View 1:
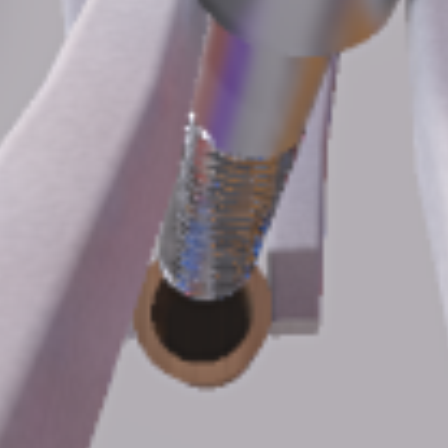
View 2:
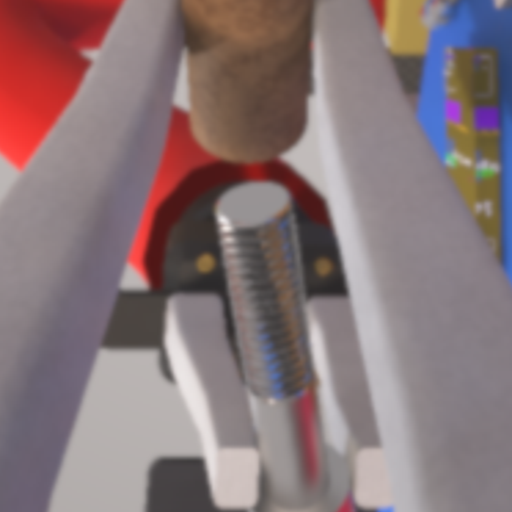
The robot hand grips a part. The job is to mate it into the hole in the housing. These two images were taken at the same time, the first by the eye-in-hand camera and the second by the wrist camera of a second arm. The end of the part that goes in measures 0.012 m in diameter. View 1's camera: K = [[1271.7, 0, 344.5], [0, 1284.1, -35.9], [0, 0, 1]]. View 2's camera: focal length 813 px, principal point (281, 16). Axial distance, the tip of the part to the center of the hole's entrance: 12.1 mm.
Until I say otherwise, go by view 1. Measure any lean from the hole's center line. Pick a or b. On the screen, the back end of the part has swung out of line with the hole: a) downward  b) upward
b
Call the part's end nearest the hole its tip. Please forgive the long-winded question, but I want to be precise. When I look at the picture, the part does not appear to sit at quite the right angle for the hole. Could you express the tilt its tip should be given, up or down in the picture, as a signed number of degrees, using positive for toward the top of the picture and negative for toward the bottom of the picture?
+18°
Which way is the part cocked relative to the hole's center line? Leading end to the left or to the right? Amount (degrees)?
7° left
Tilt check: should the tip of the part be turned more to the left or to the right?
right
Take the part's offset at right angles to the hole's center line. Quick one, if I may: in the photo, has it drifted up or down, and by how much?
Up, 5.6 mm
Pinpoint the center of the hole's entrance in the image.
(202, 309)
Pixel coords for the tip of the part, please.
(206, 253)
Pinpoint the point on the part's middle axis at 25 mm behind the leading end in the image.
(237, 149)
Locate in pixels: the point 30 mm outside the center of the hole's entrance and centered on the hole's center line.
(198, 289)
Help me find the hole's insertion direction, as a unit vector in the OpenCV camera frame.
[-0.09, 0.32, 0.94]
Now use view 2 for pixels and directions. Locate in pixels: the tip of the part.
(253, 201)
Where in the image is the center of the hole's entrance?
(249, 118)
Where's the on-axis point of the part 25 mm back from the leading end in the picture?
(274, 333)
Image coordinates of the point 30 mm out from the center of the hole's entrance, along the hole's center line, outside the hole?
(251, 243)
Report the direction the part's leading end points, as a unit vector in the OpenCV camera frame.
[-0.13, -0.94, -0.33]
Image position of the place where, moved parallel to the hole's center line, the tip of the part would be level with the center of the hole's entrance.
(252, 146)
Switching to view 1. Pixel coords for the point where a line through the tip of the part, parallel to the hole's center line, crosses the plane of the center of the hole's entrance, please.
(207, 264)
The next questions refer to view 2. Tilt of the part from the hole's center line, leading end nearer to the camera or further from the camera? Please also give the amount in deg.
19° further
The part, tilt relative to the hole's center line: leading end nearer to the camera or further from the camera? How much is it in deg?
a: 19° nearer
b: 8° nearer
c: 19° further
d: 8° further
c
